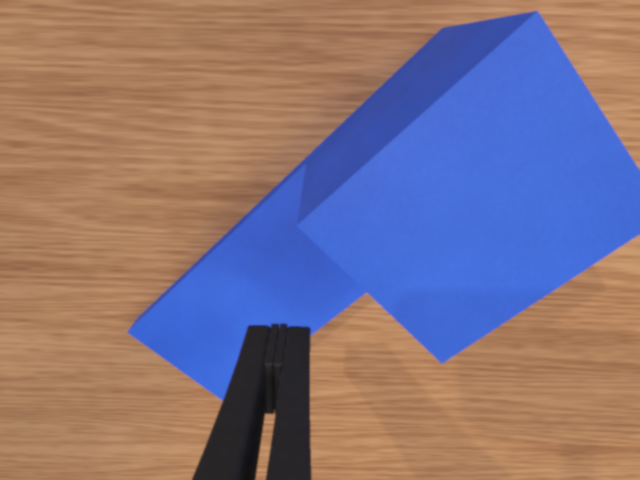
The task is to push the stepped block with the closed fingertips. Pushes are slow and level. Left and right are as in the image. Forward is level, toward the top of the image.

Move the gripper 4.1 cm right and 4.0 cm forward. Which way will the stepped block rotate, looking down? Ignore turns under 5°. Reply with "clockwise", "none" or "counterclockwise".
none

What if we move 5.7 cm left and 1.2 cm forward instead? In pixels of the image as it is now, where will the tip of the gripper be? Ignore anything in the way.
(72, 311)

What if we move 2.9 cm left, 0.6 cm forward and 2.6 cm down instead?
(201, 282)

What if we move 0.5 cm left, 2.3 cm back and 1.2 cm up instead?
(262, 438)
